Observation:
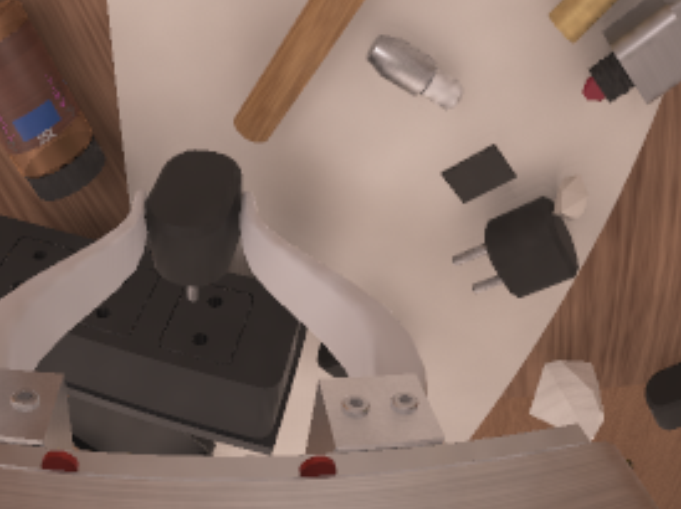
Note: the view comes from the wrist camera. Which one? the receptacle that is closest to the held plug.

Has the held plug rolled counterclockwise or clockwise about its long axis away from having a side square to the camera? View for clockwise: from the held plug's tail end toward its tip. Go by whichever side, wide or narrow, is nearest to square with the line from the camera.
Clockwise
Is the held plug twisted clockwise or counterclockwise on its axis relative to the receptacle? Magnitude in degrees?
0 deg
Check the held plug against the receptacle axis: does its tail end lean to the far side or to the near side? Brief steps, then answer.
If it were straight, the held plug would be seen about 41° from end-on
It's seen about 35° from end-on
Its tail end leans 41 - 35 = 6° to the near side, so its tip points to the far side
=> Near side
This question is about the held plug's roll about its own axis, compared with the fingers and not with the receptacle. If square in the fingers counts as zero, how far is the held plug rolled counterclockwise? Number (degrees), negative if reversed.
-18
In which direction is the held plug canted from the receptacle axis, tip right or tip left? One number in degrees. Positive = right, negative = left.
3
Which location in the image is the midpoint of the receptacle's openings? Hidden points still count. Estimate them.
(207, 320)
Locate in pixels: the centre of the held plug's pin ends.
(202, 275)
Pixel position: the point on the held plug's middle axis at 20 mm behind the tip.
(198, 240)
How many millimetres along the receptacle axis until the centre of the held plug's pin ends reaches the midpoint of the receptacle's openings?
25.7 mm
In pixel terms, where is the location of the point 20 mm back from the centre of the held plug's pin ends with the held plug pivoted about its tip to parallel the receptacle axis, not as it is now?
(201, 235)
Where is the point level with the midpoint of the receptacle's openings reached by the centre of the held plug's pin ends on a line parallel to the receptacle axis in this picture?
(202, 318)
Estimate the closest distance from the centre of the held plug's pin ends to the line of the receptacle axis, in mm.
1.9
